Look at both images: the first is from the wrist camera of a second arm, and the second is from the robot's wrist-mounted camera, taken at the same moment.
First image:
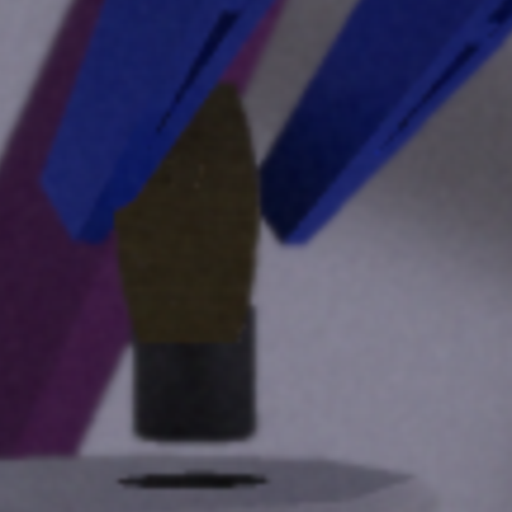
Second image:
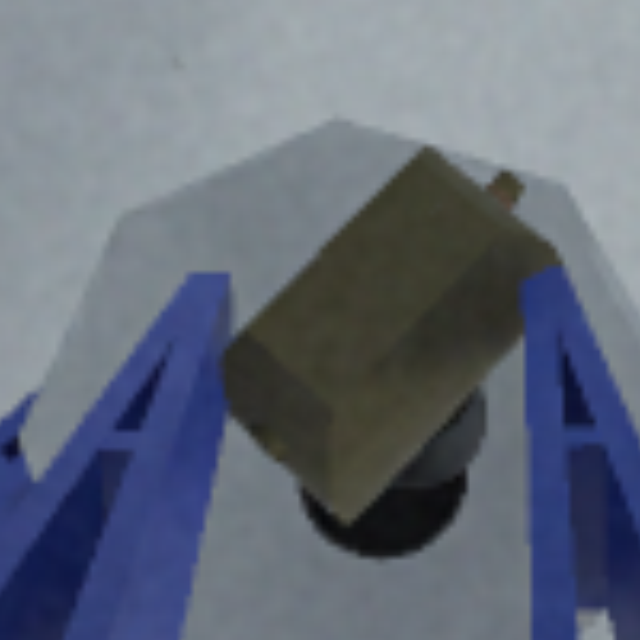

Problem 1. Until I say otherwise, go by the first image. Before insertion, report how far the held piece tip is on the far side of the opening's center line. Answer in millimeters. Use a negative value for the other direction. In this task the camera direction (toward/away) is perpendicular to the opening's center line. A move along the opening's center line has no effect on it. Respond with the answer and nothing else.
+5
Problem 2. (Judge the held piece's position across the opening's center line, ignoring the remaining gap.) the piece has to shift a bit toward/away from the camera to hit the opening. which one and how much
toward, 5 mm
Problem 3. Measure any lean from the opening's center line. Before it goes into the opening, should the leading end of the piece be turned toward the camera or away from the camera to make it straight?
toward
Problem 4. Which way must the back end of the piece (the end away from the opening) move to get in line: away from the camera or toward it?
Away from the camera
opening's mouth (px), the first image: (193, 480)
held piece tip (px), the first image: (194, 436)
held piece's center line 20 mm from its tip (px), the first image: (193, 237)
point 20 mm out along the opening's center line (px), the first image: (190, 276)
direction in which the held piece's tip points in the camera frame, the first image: [0.01, 1.00, 0.10]
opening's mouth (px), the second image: (382, 473)
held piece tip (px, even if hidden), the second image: (415, 418)
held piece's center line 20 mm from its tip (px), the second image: (393, 342)
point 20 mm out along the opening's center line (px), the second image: (363, 393)
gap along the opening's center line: 4 mm
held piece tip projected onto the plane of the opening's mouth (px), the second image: (418, 434)
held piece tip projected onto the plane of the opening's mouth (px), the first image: (195, 475)
